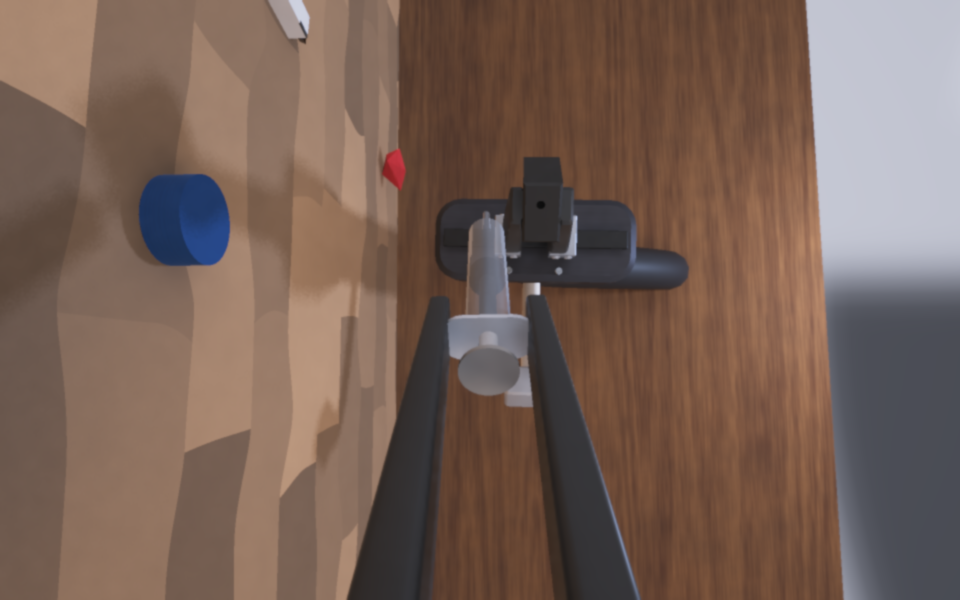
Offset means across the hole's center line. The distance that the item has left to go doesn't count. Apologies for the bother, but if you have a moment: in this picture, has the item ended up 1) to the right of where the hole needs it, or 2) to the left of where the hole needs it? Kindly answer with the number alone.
2
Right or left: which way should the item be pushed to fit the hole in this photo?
It should be pushed to the right.
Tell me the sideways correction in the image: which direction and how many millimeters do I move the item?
Right, 23.7 mm
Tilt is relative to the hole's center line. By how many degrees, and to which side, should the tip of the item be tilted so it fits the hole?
4.2° to the right
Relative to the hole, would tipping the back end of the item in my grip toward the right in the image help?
No
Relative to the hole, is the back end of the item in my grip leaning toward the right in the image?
Yes
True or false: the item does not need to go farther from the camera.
True
